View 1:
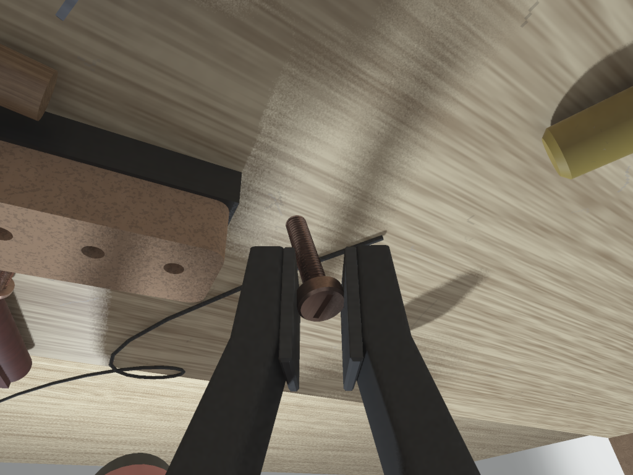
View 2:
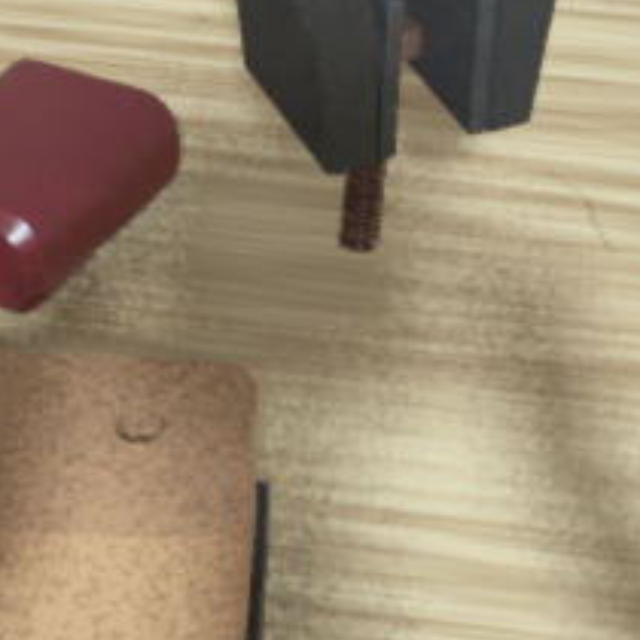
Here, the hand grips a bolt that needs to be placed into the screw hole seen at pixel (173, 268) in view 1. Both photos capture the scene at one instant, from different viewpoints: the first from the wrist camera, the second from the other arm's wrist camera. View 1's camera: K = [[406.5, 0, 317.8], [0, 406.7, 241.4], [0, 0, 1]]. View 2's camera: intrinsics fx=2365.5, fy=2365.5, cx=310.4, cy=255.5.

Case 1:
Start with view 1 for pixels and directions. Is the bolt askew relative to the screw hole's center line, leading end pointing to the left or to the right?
left
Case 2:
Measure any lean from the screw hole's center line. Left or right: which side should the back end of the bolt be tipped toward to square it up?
Left
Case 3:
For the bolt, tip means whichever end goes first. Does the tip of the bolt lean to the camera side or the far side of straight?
It leans to the far side, by 14.4°.
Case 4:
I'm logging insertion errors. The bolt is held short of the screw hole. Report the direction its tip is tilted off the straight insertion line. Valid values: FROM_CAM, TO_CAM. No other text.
FROM_CAM
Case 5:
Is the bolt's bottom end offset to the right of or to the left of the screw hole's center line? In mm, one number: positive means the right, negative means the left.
+29
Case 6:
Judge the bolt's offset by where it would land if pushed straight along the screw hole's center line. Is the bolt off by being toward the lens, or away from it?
Toward the lens, 26 mm.
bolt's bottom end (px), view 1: (295, 223)
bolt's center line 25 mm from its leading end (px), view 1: (321, 300)
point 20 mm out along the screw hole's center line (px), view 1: (160, 337)
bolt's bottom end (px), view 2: (357, 246)
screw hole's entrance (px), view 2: (139, 426)
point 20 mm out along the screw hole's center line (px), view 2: (136, 265)
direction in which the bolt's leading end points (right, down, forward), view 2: [-0.10, 0.95, 0.31]
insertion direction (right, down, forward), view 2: [-0.03, 0.83, 0.55]
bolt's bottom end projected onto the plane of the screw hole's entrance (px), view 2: (356, 259)
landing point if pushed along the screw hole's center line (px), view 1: (295, 217)
